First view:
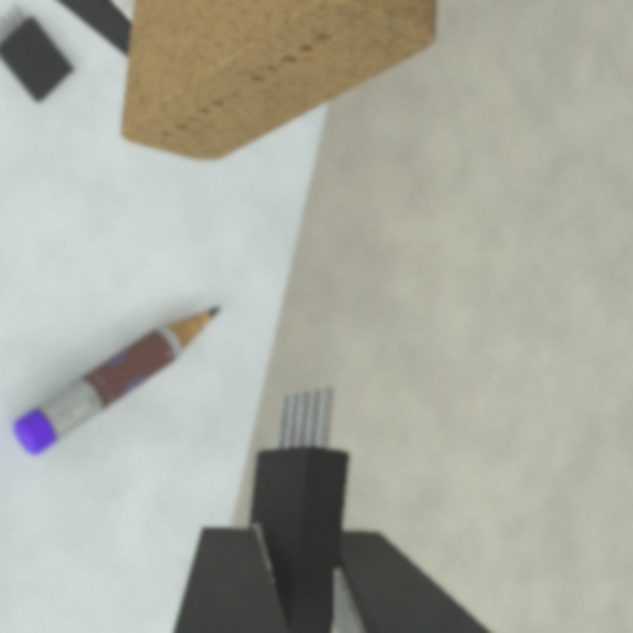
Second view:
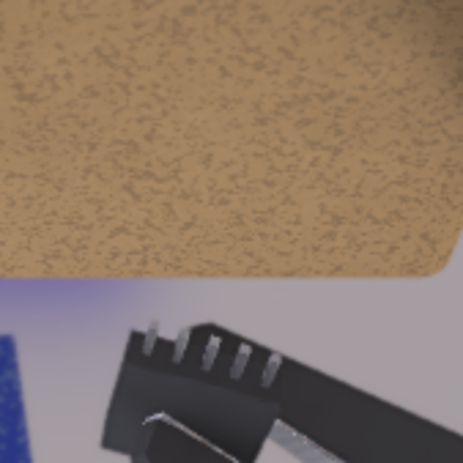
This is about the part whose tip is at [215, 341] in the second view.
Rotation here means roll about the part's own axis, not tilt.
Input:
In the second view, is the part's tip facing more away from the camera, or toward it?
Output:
toward

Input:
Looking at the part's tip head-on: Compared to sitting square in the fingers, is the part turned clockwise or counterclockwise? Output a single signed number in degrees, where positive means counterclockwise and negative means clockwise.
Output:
11
